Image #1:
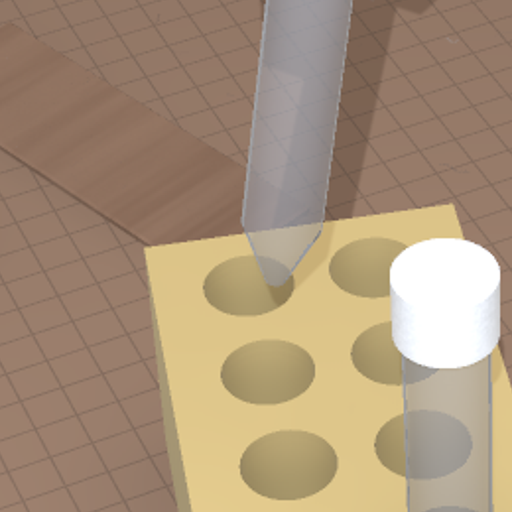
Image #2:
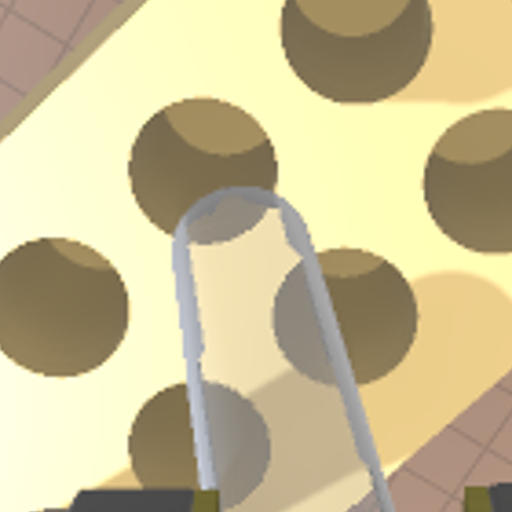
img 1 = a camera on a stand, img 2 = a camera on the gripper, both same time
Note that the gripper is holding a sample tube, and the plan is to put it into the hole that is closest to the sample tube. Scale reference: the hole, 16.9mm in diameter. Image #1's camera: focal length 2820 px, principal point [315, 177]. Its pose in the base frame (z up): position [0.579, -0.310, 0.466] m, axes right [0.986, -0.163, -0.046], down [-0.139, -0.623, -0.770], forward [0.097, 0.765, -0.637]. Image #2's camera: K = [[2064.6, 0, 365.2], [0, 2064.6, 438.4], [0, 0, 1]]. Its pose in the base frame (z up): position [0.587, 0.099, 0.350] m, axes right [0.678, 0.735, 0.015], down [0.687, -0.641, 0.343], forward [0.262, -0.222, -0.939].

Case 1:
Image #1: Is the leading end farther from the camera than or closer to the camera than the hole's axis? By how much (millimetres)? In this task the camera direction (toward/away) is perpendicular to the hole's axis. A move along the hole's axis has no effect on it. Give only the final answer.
3 mm farther
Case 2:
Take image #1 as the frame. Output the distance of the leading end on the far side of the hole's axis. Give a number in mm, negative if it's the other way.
3
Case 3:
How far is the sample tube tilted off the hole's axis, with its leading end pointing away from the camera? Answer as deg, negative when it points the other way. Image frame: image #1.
-2
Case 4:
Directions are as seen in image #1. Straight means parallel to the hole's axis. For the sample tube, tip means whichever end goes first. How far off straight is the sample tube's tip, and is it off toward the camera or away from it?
2°, toward the camera
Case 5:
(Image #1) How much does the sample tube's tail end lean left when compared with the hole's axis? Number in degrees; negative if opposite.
-9
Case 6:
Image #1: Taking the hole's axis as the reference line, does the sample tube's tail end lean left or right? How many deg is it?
9° right
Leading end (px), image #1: [275, 279]
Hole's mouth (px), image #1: [268, 371]
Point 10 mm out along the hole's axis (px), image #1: [264, 330]
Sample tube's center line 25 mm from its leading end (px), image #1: [289, 166]
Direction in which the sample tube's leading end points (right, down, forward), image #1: [-0.10, 0.79, 0.60]
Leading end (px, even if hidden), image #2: [232, 210]
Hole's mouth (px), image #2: [203, 171]
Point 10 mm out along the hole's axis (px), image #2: [197, 192]
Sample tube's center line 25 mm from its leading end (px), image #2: [252, 300]
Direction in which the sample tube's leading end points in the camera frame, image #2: [-0.13, -0.43, 0.89]
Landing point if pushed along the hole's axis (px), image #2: [240, 171]
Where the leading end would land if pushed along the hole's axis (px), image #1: [280, 357]
